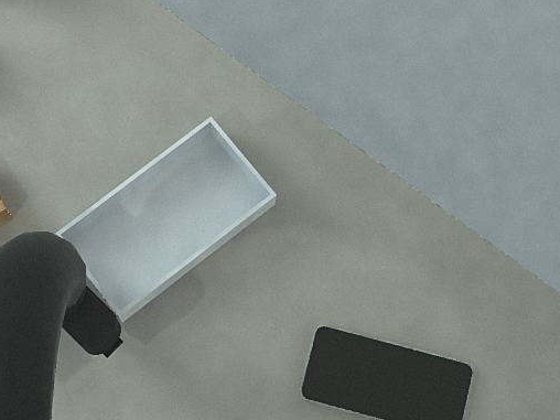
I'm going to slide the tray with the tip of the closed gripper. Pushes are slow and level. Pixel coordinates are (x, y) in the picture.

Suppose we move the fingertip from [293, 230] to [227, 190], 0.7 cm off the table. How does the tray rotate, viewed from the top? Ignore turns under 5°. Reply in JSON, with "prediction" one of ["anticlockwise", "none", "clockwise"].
{"prediction": "anticlockwise"}
